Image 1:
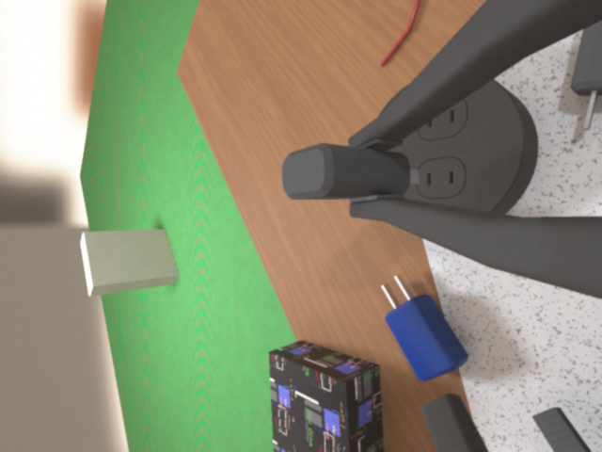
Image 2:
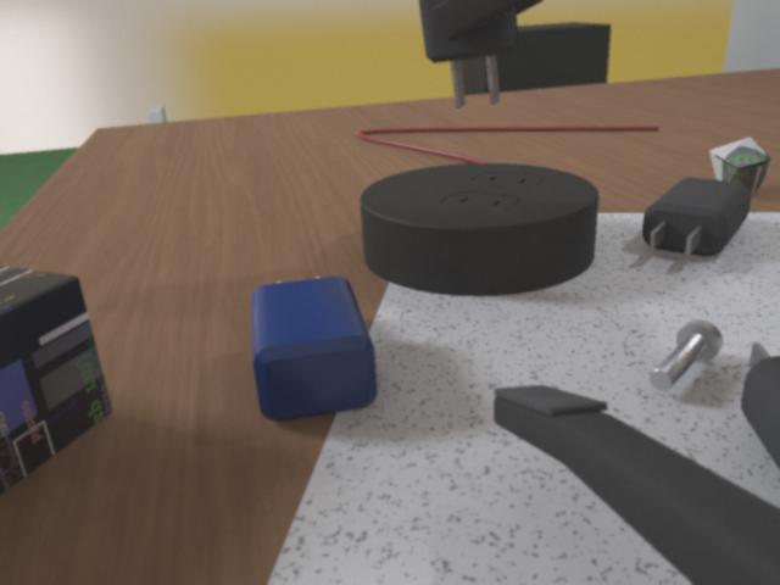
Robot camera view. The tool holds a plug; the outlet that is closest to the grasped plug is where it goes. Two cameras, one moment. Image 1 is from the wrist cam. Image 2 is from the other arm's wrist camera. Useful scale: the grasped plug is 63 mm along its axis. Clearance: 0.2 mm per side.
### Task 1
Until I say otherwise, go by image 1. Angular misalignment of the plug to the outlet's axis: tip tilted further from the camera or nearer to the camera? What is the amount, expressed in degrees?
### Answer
5.6 degrees nearer
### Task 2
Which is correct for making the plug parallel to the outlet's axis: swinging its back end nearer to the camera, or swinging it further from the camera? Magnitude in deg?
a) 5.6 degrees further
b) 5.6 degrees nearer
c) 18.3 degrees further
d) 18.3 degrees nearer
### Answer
b
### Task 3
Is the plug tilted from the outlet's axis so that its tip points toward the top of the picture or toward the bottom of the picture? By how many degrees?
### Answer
2.8 degrees up
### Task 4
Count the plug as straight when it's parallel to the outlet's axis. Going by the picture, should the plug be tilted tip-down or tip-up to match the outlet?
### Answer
tip-down
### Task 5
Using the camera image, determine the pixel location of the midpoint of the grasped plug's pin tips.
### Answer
(406, 178)
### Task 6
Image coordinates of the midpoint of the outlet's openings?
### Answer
(439, 178)
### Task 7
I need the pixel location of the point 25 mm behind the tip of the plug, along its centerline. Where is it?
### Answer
(371, 176)
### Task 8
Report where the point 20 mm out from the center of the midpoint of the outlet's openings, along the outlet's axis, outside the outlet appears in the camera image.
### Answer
(421, 175)
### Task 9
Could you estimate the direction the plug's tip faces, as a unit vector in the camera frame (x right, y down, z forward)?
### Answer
[0.81, -0.05, 0.59]
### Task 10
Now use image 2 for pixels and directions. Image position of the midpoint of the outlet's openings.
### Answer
(480, 200)
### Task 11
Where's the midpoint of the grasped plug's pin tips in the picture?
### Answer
(477, 105)
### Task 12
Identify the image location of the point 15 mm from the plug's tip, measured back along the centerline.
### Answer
(473, 60)
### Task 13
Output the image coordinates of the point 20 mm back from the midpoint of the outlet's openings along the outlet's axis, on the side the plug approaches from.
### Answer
(480, 147)
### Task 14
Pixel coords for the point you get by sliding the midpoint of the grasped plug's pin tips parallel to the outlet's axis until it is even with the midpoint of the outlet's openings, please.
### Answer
(477, 202)
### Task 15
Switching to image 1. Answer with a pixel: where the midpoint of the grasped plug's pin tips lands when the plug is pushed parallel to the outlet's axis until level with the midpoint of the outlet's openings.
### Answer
(439, 182)
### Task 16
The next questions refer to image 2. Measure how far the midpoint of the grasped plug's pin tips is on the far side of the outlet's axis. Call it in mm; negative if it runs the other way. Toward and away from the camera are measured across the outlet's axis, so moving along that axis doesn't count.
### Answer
-2
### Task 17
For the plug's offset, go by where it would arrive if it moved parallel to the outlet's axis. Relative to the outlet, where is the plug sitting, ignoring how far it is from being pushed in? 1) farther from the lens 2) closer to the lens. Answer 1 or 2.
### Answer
2
